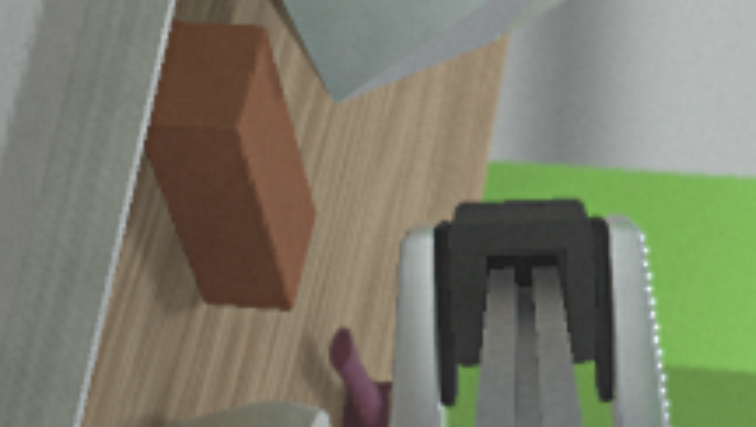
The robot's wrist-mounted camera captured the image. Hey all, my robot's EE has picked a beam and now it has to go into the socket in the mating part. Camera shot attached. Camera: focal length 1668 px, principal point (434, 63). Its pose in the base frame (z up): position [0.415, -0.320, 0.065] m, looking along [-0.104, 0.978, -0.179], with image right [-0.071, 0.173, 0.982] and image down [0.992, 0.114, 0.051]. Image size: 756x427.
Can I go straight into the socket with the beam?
Yes. It's lined up and straight, so push it straight in.
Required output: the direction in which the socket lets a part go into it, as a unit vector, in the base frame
[-0.14, 0.98, -0.13]
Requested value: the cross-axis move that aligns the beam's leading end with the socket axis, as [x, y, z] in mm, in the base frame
[-0.1, -0.1, -0.3]
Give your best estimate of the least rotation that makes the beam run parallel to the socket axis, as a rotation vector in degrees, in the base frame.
[0, 0, 0]
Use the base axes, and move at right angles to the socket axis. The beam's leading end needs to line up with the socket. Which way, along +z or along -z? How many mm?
0 mm
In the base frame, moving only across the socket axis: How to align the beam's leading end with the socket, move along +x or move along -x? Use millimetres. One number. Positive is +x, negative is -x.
0
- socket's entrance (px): (522, 293)
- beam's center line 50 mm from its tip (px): (527, 375)
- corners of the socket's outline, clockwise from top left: (483, 257), (558, 254), (561, 329), (487, 331)
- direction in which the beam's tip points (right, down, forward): [0.05, -0.03, 1.00]
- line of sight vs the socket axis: 10°
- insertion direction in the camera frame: [0.05, -0.04, 1.00]
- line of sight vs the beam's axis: 10°
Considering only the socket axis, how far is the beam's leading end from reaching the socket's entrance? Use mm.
Unclear when looking along the axis: probably 0 to 20 mm. A look from the side would settle it.
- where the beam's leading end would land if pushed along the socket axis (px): (524, 294)
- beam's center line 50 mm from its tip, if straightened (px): (528, 376)
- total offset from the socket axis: 0 mm
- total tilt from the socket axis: 0°
